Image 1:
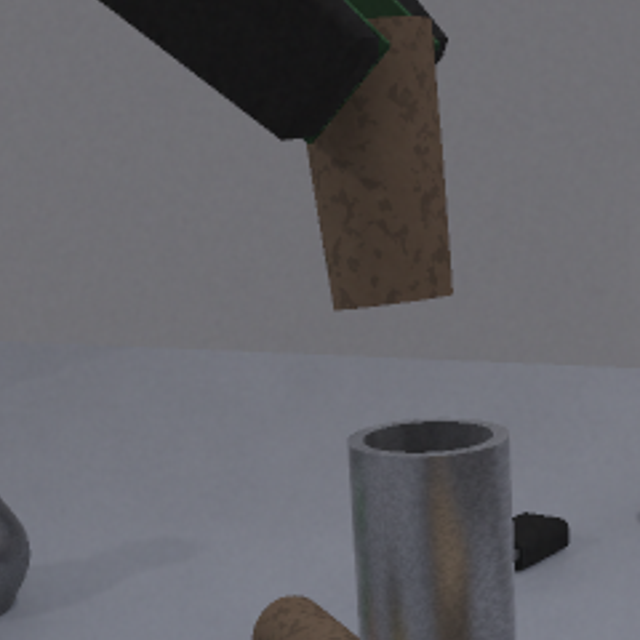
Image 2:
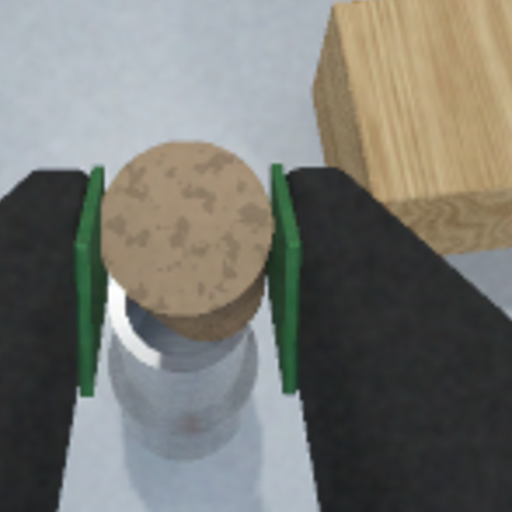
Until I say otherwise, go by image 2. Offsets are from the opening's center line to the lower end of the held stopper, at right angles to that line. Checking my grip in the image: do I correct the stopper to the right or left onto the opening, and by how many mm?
Left, 3.7 mm
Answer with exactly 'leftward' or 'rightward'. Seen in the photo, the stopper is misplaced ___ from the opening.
rightward
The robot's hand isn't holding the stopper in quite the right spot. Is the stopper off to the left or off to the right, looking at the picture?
It's off to the right.
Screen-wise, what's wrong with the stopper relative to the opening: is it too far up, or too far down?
It's too far down on the screen.
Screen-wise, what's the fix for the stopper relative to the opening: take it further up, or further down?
Take it further up on the screen.
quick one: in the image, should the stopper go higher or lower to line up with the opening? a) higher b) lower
a
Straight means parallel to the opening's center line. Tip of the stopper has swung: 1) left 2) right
2
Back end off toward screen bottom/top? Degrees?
Toward screen bottom, 5.9°
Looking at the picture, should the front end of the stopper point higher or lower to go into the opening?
lower
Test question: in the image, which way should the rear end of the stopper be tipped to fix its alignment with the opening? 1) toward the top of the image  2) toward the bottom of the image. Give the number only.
1
